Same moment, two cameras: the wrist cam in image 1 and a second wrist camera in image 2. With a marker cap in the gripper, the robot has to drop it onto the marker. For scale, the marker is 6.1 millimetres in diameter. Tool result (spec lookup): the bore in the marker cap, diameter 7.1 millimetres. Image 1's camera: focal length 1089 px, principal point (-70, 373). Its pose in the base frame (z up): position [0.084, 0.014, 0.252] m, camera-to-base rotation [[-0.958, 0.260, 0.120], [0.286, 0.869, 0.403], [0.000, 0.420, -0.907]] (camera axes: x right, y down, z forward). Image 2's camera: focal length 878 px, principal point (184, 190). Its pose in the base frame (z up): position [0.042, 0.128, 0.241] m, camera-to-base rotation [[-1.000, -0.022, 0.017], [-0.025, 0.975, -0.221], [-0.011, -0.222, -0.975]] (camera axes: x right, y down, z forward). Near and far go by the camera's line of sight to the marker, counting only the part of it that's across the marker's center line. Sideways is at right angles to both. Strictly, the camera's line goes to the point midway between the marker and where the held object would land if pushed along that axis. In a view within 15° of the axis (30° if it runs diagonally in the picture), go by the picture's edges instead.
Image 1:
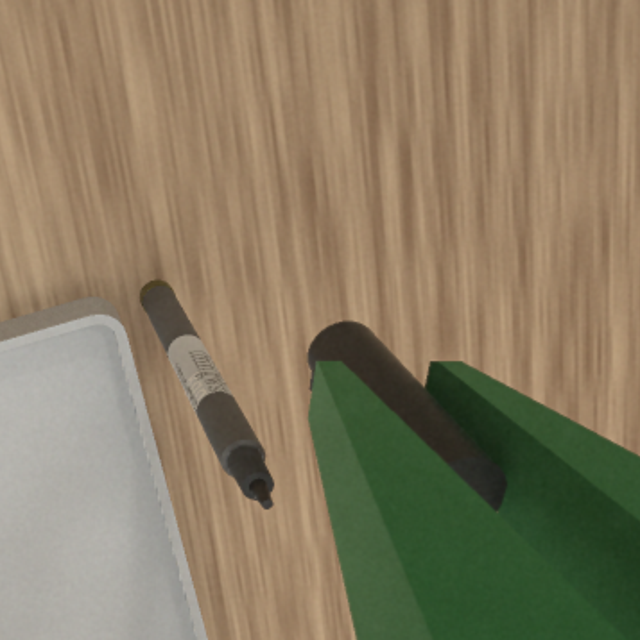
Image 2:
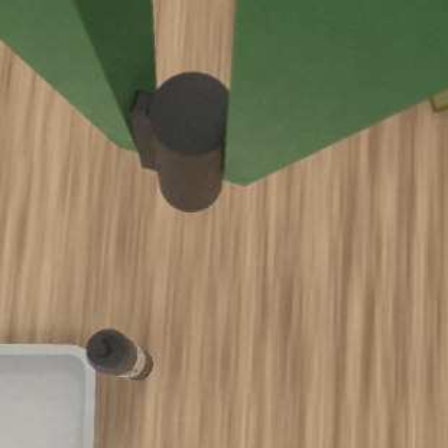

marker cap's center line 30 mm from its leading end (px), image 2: (192, 134)
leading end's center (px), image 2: (190, 181)
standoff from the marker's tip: 0.0044 m
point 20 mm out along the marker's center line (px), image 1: (305, 575)

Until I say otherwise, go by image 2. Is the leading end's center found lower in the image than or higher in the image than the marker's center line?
higher

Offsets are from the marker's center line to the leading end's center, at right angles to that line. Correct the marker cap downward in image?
Yes
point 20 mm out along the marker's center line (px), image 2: (83, 340)
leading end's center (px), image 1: (341, 351)

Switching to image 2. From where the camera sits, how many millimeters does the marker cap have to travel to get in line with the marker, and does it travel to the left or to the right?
14.9 mm, to the left
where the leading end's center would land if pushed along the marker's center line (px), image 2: (190, 187)
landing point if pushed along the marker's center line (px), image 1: (331, 340)

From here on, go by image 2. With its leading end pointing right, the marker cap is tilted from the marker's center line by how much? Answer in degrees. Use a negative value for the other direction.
-1
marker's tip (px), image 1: (267, 504)
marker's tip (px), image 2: (98, 347)

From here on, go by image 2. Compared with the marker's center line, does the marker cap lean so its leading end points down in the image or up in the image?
up
